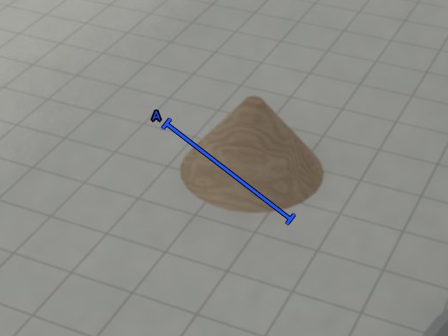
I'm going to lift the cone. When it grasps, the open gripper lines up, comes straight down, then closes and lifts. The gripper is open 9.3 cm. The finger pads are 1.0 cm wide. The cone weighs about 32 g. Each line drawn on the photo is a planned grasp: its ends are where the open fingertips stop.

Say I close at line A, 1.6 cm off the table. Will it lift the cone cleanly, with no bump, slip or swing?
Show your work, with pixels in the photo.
Open fingertips: (166, 123) and (290, 219)
Way in: clear.
The fingers overlap it by 0.3 cm from their tips.
They only catch its edge, so the first finger pushes it aside.
Answer: No
